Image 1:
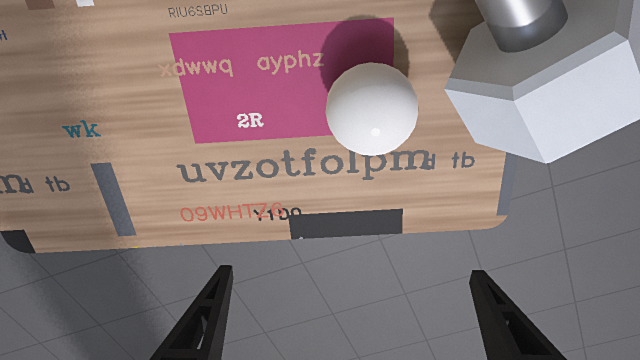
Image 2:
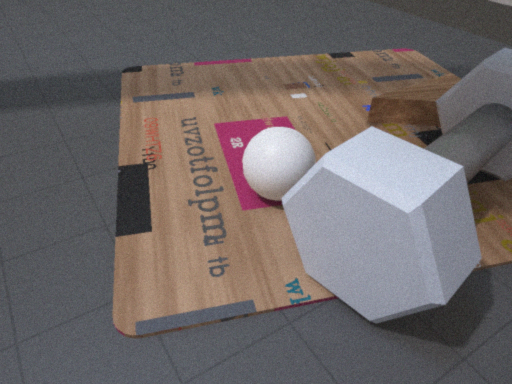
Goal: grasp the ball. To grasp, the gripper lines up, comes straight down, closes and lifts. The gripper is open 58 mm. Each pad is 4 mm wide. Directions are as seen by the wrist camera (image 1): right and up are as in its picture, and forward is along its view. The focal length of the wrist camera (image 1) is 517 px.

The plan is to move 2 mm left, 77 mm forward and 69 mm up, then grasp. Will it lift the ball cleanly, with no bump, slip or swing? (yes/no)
no

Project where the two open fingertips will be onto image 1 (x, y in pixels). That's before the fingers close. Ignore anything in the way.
(261, 60) and (409, 64)

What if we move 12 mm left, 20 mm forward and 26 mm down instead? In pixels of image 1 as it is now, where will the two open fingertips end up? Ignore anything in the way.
(203, 350) and (409, 353)

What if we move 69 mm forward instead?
(263, 239) and (417, 242)

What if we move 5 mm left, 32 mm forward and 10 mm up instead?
(235, 221) and (425, 224)
